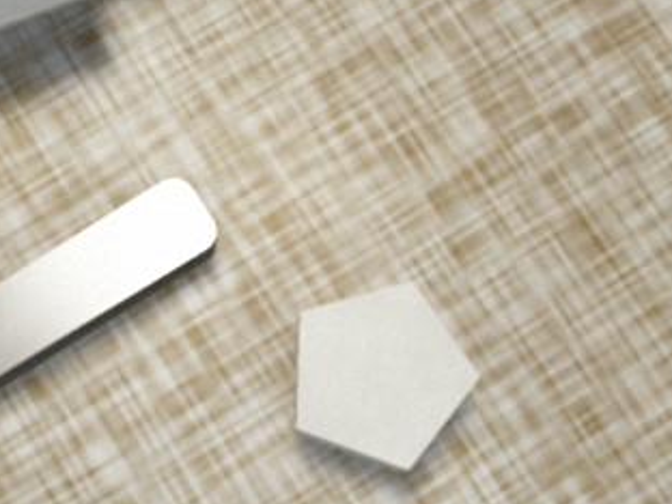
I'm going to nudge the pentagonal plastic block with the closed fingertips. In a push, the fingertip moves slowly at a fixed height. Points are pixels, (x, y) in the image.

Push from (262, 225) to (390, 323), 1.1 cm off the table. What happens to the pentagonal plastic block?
It slides, and turns clockwise by about 20° (seen from above).

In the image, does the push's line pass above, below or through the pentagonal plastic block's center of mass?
Above it

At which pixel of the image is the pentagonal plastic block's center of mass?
(375, 377)

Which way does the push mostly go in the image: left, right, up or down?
right
